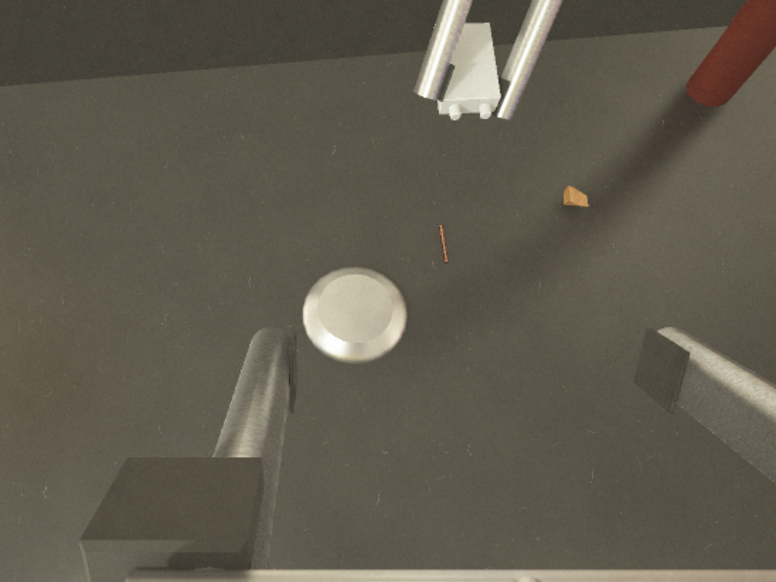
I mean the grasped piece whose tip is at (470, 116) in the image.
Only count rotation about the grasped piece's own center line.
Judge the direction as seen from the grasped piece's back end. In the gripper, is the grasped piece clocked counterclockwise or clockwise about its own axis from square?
clockwise

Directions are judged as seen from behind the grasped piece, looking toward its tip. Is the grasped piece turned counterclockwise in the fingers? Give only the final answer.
no
